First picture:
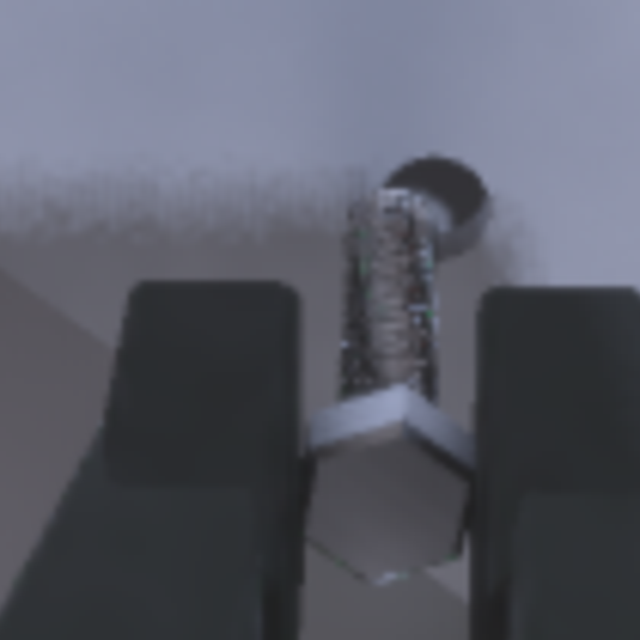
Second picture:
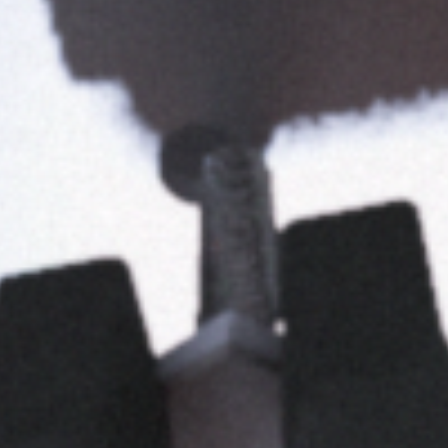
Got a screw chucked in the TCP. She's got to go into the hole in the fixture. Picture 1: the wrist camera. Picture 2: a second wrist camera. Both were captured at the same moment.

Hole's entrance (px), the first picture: [433, 209]
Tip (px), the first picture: [390, 226]
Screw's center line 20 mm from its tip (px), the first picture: [388, 374]
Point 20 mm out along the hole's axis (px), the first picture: [440, 344]
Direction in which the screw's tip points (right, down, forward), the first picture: [-0.01, -0.52, 0.86]
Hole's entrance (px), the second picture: [201, 166]
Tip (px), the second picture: [237, 179]
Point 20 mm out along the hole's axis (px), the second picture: [195, 294]
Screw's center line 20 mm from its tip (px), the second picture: [236, 303]
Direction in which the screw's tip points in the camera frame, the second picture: [-0.01, -0.52, 0.86]
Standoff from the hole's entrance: 3.1 mm
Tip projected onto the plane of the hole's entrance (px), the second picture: [238, 160]
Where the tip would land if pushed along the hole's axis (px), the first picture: [390, 207]

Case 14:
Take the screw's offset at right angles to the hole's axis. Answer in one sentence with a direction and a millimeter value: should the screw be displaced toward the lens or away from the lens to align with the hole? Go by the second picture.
It should be displaced 0.6 mm away from the lens.

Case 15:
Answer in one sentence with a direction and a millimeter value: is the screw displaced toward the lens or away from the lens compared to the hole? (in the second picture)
It is displaced 0.6 mm toward the lens.

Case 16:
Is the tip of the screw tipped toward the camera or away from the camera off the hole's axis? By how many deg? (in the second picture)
2 deg away

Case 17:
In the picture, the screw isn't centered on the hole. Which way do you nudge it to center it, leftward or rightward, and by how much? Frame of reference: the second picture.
Leftward, 2.8 mm

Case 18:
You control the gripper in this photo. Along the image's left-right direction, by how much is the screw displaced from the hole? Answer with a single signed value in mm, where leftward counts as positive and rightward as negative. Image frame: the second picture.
-2.8 mm
